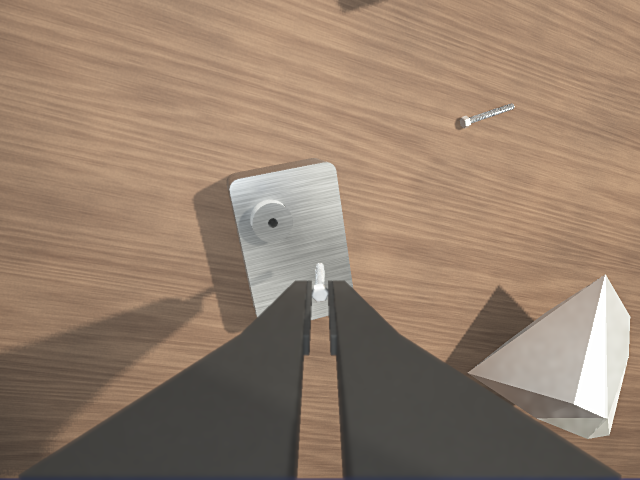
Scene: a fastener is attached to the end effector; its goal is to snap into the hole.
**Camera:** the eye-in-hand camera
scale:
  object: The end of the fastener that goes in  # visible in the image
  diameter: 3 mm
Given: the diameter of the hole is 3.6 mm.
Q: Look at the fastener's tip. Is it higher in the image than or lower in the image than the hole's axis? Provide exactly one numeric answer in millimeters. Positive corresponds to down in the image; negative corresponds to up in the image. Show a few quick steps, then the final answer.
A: Tip at (319, 266), hole at (272, 223)
Gap along the axis ≈ 14.9 mm
Pushed straight in, it lands at (310, 254)
Its miss has a component of 33.9 px down in the image
Scale that way ≈ 2.58 px/mm
Offset = 33.9 / 2.58 = 13.1 mm
Final answer: 13.1

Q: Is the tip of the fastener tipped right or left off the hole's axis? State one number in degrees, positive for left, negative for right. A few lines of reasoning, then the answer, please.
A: Tip at (319, 266)
20 mm back along its center line: (319, 287)
If it were straight, that would be at (336, 286)
The difference has a component of 16.0 px left
At about 3.13 px/mm, that's 16.0 / 3.13 = 5.1 mm
Its tail end leans asin(5.1 / 20) = 15° that way, so its tip points right
Final answer: -15
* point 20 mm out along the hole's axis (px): (282, 236)
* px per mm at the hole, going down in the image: 2.7
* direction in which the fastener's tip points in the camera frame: [0.00, -0.27, 0.96]
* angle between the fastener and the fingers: 0 deg
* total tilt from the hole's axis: 15 deg
